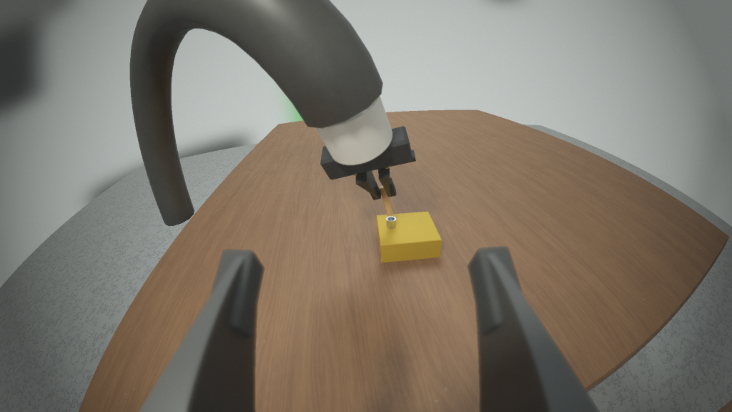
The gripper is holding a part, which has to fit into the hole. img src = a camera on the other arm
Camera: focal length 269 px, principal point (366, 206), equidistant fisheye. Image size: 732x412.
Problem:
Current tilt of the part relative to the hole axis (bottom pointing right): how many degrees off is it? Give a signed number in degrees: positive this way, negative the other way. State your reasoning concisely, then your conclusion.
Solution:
Bottom at (390, 215)
30 mm back along its center line: (384, 193)
If it were straight, that would be at (390, 193)
The difference has a component of 5.6 px left
At about 0.85 px/mm, that's 5.6 / 0.85 = 6.6 mm
Its rear end leans asin(6.6 / 30) = 13° that way, so its bottom points right
Answer: 13
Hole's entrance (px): (391, 218)
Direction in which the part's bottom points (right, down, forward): [0.28, 0.85, 0.44]
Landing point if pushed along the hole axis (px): (390, 218)
